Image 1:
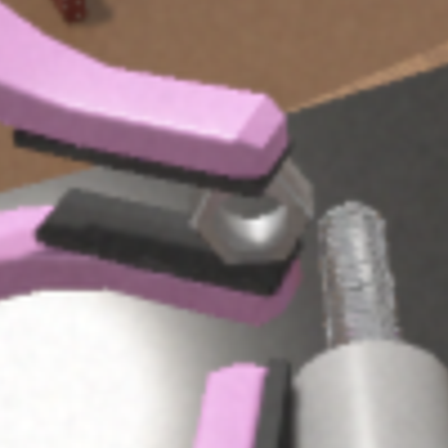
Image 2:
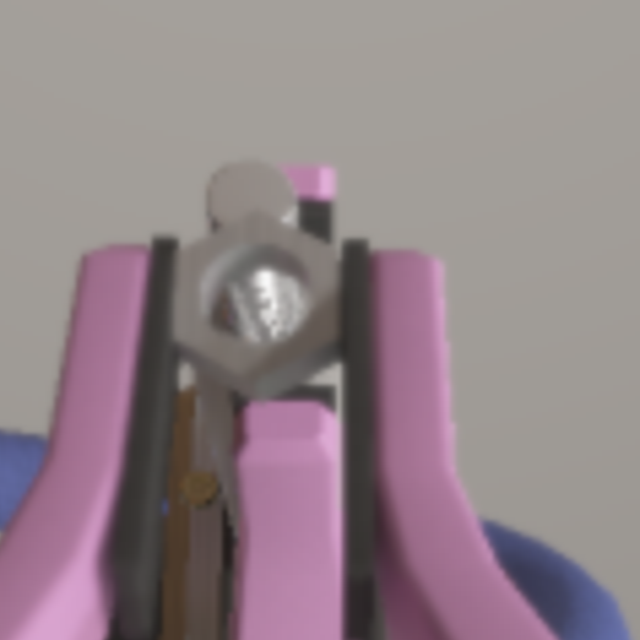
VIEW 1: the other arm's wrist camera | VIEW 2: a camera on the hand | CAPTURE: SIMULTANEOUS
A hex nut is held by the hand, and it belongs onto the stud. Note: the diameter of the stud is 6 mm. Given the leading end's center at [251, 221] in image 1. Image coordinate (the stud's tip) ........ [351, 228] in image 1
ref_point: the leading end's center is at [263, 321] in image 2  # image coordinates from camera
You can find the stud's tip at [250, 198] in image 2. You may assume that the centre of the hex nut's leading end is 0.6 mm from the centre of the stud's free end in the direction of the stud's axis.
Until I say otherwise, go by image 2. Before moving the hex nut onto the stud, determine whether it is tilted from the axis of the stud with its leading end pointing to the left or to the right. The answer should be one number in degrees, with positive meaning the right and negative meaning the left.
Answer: 2.9

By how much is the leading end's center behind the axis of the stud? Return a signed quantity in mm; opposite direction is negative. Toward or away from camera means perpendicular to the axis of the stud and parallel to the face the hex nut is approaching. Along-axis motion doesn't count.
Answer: -9

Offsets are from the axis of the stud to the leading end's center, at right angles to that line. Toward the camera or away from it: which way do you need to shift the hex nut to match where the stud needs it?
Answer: Away
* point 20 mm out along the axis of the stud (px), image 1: [337, 106]
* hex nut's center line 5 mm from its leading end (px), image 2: [256, 294]
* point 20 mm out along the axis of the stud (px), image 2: [234, 50]
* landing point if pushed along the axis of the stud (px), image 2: [263, 324]
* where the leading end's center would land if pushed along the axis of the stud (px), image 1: [251, 226]

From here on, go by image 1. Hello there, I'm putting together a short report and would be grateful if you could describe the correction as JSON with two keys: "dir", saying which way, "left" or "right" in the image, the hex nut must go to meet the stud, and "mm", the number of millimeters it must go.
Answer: {"dir": "right", "mm": 9}

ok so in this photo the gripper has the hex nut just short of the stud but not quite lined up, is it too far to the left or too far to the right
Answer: too far to the left
